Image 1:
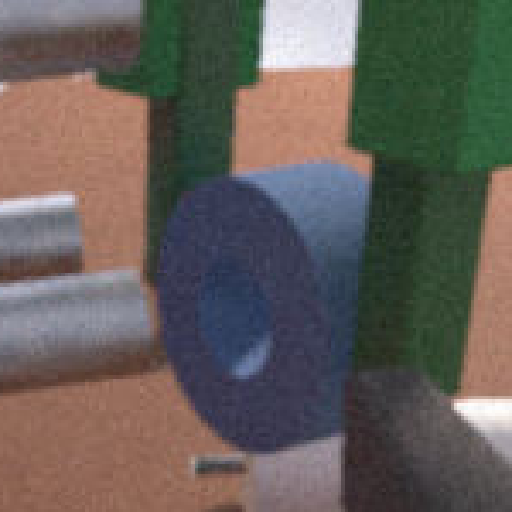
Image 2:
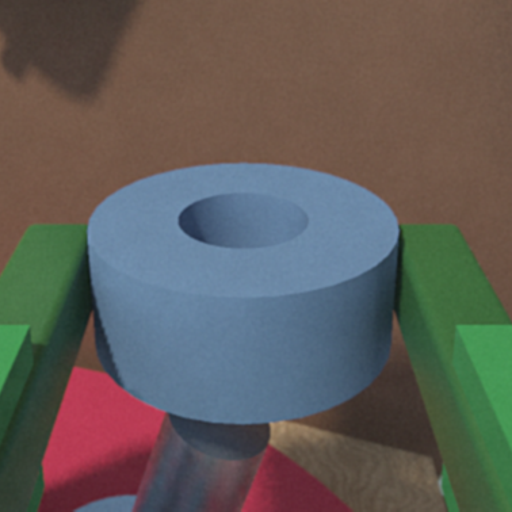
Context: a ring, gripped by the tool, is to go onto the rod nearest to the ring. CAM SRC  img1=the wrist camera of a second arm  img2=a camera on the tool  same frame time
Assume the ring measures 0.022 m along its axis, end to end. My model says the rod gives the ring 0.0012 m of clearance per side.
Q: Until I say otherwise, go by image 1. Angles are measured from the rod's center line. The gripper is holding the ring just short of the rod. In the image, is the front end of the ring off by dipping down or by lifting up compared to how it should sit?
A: down

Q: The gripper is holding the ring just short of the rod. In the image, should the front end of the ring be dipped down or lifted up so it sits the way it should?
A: up

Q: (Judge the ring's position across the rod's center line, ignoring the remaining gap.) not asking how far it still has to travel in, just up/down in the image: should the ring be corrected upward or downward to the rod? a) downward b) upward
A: b

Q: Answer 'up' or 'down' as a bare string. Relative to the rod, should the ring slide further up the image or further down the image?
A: up

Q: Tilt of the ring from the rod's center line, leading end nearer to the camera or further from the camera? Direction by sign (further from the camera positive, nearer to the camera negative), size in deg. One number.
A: -17

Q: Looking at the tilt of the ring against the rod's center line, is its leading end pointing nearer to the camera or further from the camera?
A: nearer

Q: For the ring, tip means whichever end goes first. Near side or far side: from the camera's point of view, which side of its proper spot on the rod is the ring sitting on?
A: Far side

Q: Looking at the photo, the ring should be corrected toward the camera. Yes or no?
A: Yes
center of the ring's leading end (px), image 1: (232, 318)
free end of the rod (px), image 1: (136, 322)
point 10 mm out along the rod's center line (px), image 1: (189, 314)
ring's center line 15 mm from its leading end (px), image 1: (298, 304)
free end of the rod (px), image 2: (219, 418)
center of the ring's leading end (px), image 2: (243, 328)
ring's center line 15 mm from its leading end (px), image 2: (243, 253)
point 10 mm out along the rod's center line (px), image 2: (235, 376)
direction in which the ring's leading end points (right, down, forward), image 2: [0.00, 0.95, 0.31]
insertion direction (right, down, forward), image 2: [-0.29, 0.89, 0.35]
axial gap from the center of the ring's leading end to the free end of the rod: 19 mm
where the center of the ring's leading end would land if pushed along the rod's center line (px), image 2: (214, 408)
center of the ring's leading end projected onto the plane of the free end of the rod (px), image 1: (135, 331)

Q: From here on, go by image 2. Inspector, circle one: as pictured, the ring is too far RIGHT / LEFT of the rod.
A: Left

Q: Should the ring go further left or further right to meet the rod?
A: right

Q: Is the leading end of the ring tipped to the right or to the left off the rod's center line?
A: right

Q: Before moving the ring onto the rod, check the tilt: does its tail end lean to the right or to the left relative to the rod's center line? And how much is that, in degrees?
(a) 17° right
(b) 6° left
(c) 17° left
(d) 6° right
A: c
